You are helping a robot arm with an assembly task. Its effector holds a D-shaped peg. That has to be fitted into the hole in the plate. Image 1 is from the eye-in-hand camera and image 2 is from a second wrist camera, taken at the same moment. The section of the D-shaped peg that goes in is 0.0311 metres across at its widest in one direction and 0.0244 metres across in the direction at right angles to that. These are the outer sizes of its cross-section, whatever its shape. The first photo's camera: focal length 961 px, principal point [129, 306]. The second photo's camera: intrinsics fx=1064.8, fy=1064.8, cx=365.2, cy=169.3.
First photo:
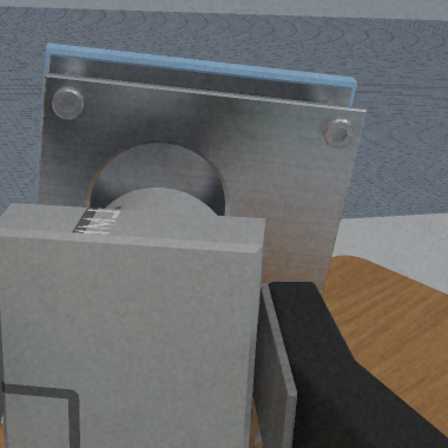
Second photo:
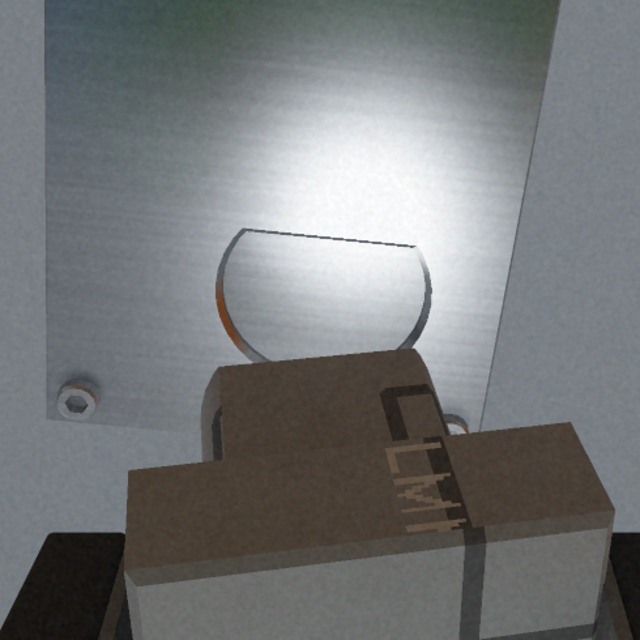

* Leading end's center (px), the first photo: [159, 258]
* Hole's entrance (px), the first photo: [157, 209]
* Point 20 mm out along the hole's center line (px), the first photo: [160, 246]
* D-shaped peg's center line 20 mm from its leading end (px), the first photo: [145, 298]
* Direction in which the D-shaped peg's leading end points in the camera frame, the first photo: [0.16, -0.42, 0.89]
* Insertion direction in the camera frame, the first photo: [0.00, -0.49, 0.87]
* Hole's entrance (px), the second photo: [323, 295]
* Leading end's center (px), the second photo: [318, 411]
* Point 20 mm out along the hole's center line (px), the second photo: [318, 366]
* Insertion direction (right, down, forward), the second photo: [0.00, -0.39, 0.92]
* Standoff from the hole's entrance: 29 mm
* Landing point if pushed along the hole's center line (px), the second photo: [326, 302]
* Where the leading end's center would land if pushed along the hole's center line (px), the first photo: [156, 204]

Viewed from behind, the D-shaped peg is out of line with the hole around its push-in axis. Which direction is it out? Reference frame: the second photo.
Counterclockwise

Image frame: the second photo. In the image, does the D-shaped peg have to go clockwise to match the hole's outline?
Yes.

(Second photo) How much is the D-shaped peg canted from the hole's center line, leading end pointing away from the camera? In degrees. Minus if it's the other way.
-3

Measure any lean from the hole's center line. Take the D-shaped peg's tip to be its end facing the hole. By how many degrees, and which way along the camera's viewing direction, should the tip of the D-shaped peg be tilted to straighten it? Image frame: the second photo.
3° away from the camera

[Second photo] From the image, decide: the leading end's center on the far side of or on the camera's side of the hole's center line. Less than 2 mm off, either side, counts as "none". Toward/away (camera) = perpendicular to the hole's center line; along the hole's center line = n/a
none

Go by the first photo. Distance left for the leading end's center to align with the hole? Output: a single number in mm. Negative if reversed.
0
